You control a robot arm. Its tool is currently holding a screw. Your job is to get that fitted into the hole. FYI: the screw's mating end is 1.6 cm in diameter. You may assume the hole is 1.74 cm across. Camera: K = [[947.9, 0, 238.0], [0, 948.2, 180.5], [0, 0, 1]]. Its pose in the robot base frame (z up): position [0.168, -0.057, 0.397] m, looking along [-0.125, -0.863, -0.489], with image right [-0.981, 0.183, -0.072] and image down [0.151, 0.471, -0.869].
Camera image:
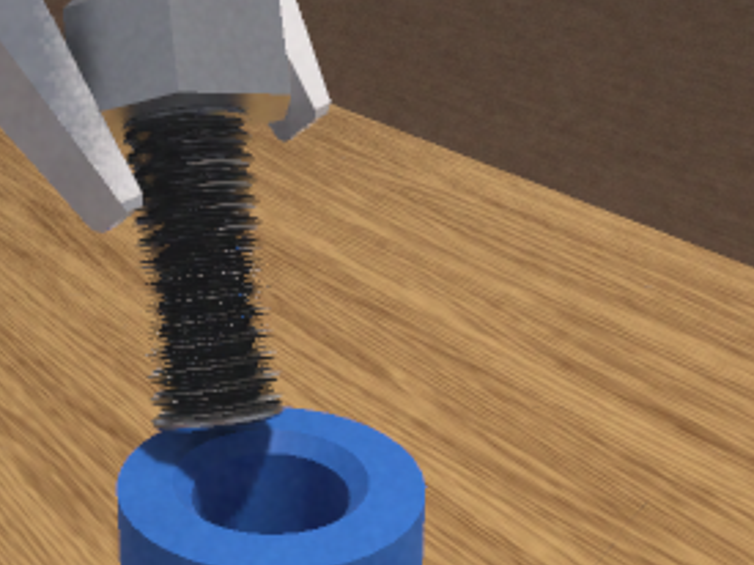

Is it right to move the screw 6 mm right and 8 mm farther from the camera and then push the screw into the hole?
No. That move goes the wrong way. Tilt the screw's rear end 6° right and 21° closer to the camera, pivoting on its tip. Shift the screw 6 mm right and 8 mm closer to the camera. Then guide it straight in.
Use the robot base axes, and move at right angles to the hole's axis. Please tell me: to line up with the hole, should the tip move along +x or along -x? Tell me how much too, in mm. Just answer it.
4 mm -x
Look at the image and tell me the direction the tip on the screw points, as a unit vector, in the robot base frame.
[0.05, 0.60, -0.80]
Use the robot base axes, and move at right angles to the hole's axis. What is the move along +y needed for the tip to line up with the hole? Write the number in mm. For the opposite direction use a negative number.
8
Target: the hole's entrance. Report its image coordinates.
(270, 476)
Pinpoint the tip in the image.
(218, 420)
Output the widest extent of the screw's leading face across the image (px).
125
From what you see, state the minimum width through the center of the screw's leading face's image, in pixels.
14
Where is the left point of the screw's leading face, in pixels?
(156, 428)
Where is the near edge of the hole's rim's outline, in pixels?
(273, 522)
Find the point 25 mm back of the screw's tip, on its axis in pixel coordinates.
(195, 207)
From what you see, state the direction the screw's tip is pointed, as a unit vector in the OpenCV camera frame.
[0.11, 0.98, -0.13]
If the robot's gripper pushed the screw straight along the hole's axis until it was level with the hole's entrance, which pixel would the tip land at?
(218, 442)
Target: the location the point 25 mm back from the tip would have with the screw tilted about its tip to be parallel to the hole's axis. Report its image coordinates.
(215, 212)
